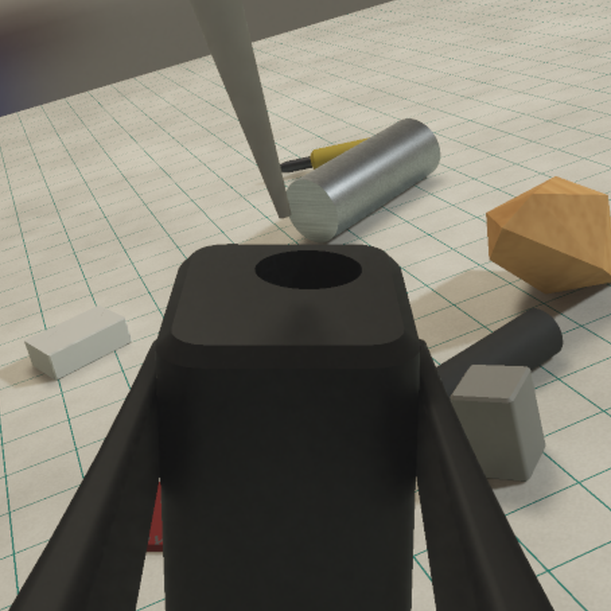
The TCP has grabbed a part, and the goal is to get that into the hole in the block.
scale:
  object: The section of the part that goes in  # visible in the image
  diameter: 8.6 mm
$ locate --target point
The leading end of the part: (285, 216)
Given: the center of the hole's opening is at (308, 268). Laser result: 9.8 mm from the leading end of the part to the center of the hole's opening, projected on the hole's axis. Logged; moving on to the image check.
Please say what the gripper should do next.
Swing the part's rear end 17.1° to the right and 2.0° nearer to the camera, pivoting on its tip. Move the part 3.2 mm to the right and 6.2 mm further from the camera. Then slide it straight in.
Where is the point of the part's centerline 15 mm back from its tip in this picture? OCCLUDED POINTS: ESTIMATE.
(251, 109)
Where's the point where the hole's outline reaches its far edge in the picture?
(308, 250)
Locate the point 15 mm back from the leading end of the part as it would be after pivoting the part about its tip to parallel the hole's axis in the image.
(285, 105)
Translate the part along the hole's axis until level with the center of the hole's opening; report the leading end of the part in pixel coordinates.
(285, 285)
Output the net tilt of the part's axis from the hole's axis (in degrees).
17.2
